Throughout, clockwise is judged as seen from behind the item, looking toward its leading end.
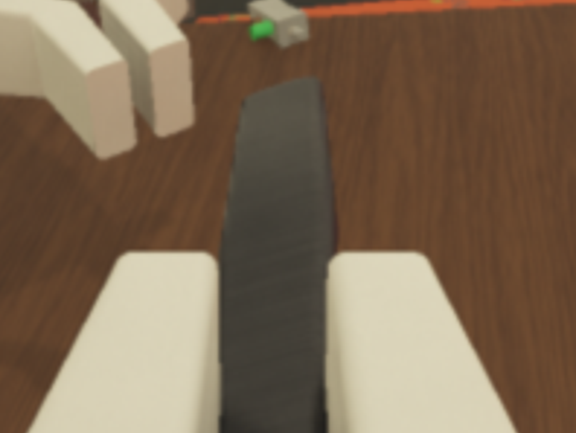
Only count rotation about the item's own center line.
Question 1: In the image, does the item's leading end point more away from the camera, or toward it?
away

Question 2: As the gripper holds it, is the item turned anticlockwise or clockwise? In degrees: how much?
anticlockwise, 19°
